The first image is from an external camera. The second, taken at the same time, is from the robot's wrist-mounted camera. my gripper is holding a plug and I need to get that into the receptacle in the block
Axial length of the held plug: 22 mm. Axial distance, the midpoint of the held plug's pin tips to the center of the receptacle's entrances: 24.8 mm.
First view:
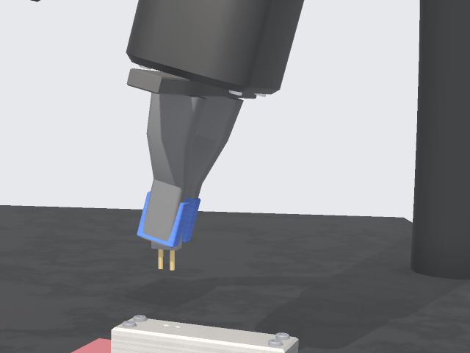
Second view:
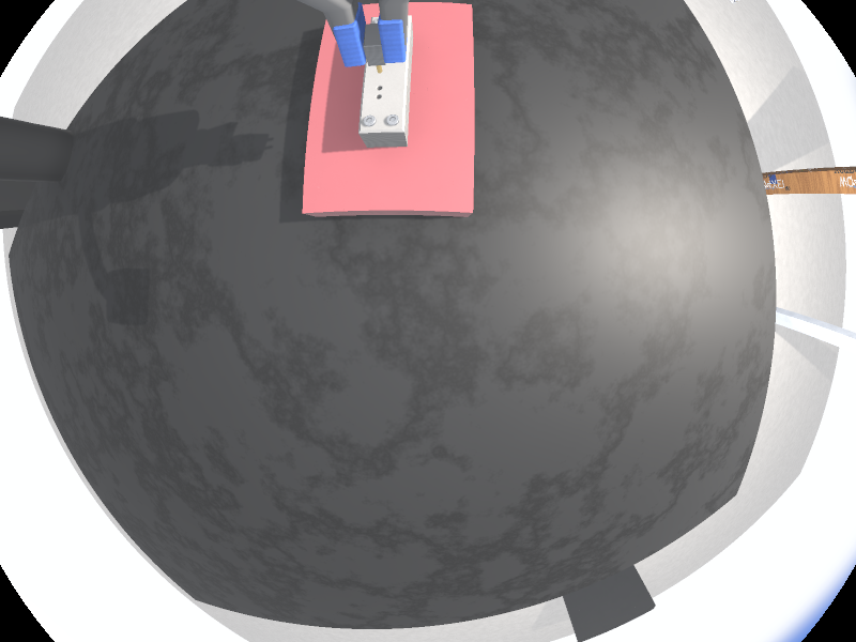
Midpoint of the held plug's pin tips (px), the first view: (166, 269)
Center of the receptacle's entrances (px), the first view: (171, 326)
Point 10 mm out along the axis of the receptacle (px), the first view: (171, 302)
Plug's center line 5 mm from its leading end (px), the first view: (166, 257)
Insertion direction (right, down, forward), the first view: [-0.04, 1.00, 0.09]
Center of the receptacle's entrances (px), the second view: (378, 92)
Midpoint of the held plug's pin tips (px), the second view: (380, 66)
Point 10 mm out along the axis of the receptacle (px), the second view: (375, 82)
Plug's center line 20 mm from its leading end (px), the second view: (374, 37)
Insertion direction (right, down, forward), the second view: [0.00, -0.23, 0.97]
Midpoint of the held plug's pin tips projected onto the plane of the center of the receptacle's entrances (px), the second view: (387, 93)
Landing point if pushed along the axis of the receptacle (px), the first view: (164, 328)

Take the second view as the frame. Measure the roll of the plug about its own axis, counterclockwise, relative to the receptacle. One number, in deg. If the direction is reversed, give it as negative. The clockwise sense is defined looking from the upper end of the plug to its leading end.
2

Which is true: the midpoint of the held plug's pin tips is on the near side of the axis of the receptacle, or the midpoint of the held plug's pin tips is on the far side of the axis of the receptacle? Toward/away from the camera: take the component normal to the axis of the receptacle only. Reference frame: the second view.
Near side

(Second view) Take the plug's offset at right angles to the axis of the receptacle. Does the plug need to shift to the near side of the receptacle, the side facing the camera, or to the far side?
far

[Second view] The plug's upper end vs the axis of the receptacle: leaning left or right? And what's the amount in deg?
Right, 2°

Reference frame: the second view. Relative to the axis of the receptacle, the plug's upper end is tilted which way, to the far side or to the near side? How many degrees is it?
Near side, 1°
